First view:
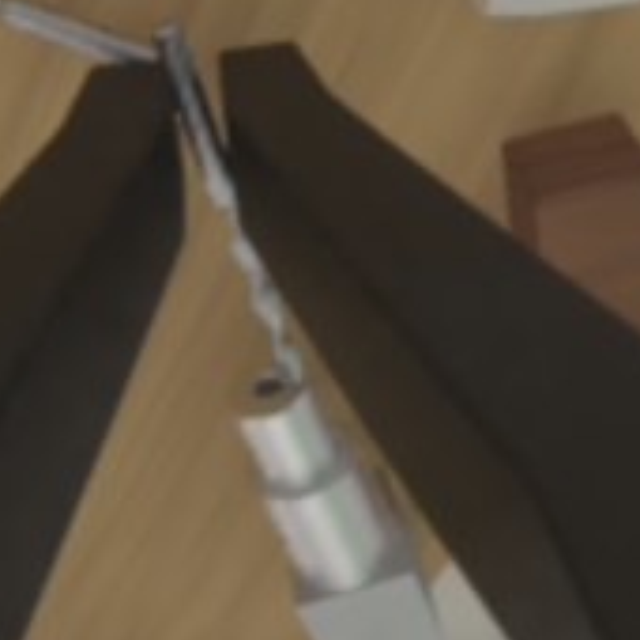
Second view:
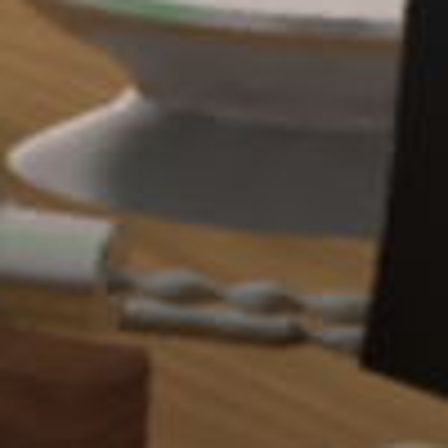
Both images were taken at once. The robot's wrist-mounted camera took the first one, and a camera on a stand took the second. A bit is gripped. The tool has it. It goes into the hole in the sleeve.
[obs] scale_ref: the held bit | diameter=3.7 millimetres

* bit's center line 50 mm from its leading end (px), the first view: [174, 55]
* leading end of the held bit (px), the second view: [115, 280]
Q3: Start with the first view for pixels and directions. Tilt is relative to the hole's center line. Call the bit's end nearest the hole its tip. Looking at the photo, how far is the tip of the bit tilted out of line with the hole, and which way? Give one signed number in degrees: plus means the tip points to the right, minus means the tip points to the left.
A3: -2°
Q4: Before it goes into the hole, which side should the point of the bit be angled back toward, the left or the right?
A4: It should be angled back toward the right.
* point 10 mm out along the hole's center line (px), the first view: [242, 331]
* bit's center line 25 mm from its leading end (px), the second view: [344, 309]
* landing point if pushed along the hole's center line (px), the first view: [295, 380]
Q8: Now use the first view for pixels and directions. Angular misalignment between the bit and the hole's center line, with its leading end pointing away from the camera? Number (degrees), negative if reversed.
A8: 2
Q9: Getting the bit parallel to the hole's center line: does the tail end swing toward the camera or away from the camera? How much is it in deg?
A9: away, 2°
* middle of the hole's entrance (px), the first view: [267, 385]
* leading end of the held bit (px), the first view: [292, 375]
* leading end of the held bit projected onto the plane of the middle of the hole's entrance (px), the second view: [105, 279]
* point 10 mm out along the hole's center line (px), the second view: [205, 292]
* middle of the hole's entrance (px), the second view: [114, 280]
